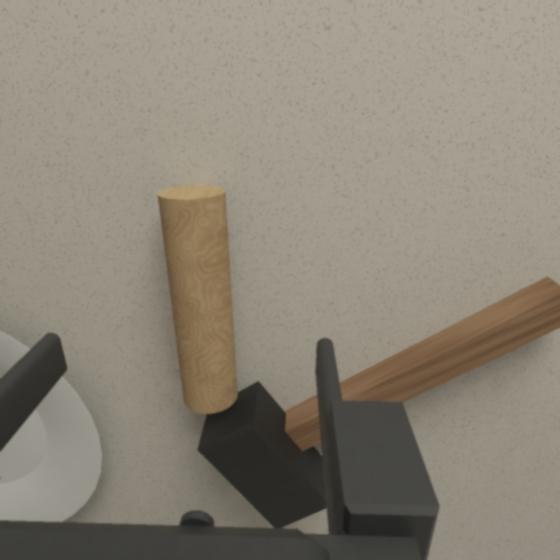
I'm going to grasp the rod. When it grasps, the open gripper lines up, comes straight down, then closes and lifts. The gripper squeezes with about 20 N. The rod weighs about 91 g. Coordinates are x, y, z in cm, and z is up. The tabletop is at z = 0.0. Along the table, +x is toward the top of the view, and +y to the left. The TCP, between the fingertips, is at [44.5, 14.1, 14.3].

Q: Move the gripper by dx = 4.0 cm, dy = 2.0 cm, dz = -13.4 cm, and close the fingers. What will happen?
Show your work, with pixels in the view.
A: Open fingertips: [134, 156] and [269, 158]
Their height above the table: 0.9 cm
Way in: clear.
Between the pads: nothing. They close 1.0 cm to the side of it.
Answer: The fingers miss it, and close on air.

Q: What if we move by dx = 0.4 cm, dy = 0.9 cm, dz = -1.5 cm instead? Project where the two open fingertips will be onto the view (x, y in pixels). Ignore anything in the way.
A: [58, 315] and [285, 319]
